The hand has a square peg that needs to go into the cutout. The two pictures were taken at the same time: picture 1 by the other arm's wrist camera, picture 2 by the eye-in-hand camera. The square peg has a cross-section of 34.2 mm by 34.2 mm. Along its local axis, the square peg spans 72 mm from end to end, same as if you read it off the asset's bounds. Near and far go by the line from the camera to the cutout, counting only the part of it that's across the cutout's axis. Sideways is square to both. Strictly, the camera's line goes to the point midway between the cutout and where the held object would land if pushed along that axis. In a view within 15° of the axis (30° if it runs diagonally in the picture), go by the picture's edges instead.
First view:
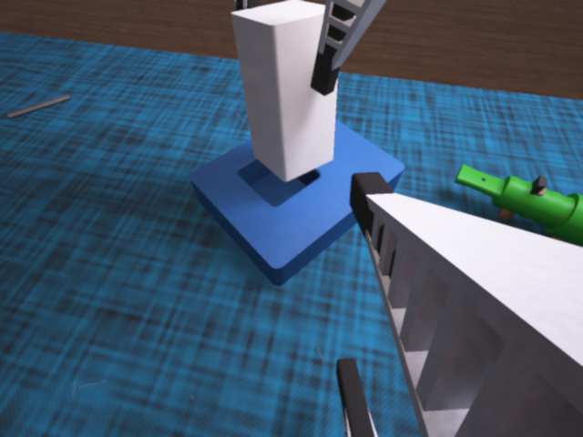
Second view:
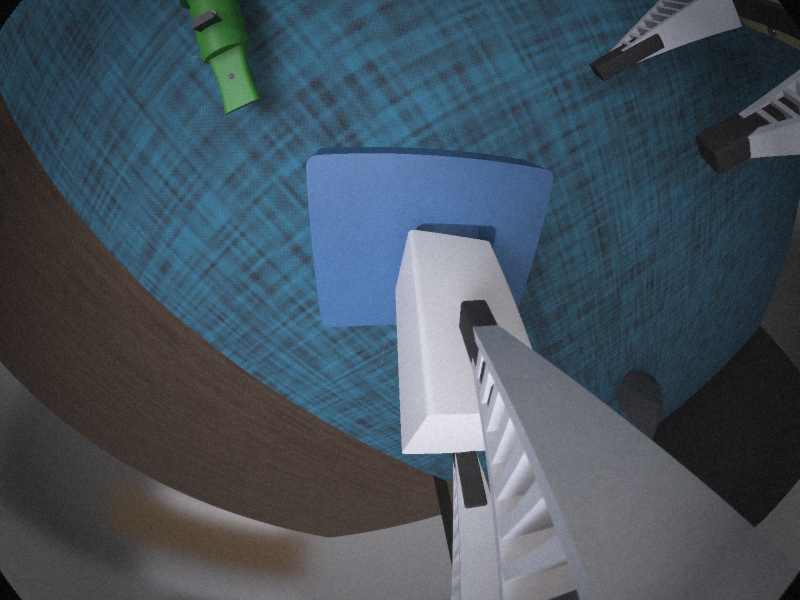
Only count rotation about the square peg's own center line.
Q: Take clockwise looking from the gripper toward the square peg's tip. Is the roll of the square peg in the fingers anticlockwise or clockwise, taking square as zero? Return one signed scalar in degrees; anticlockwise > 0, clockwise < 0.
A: -11.7
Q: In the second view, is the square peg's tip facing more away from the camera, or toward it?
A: Away
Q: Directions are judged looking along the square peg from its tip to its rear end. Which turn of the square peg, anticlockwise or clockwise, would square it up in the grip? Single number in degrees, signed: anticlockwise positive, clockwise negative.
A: -11.7
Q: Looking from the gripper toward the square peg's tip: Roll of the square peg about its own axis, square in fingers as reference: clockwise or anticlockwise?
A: Clockwise
